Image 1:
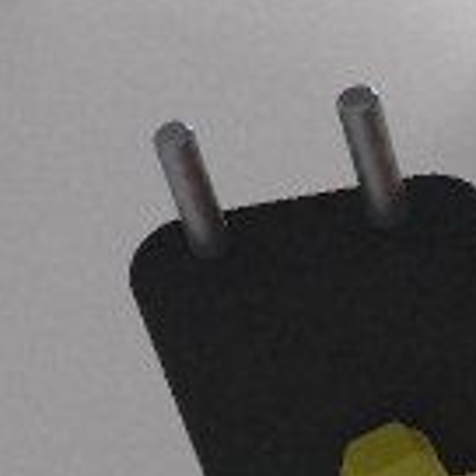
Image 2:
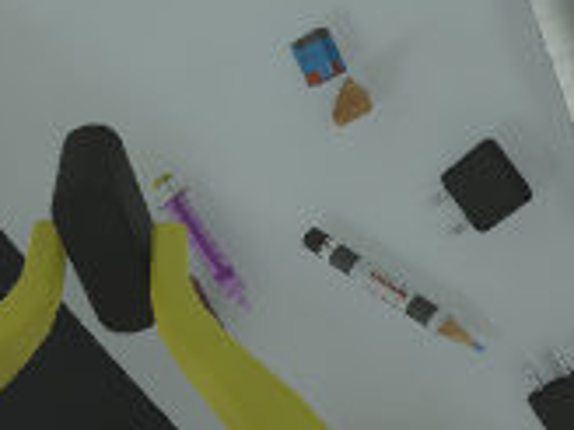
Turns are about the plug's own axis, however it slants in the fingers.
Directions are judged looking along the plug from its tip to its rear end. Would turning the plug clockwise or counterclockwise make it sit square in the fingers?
Counterclockwise
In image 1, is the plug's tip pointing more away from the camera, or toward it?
Toward
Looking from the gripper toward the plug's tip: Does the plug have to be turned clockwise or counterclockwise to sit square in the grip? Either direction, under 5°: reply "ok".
Clockwise
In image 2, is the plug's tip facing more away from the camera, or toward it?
Away
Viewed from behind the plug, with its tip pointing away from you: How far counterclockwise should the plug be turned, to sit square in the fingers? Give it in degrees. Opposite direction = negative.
-18
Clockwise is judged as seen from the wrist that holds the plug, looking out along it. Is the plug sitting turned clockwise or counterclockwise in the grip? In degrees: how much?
Counterclockwise, 18°
